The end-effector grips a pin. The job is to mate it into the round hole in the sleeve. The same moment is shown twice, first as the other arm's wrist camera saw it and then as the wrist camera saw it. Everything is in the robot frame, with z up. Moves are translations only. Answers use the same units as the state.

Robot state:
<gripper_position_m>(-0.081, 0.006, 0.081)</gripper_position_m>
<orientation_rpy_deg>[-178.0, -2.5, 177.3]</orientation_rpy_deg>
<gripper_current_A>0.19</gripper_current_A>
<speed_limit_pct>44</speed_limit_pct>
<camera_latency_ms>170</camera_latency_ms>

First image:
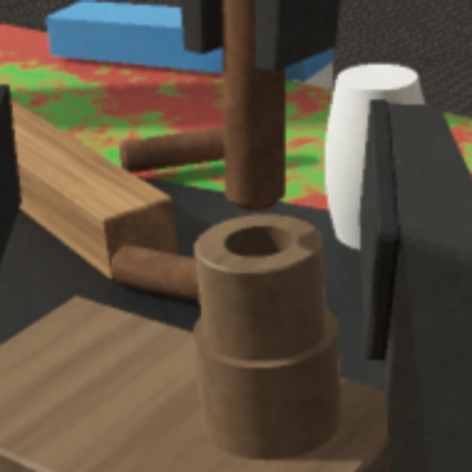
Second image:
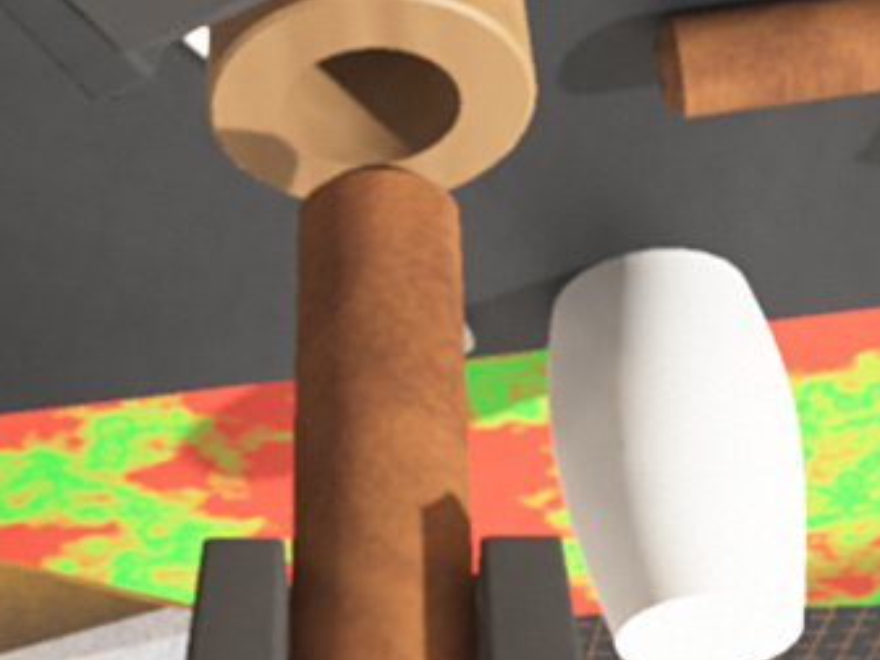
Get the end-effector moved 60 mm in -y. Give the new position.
(-0.081, -0.054, 0.081)
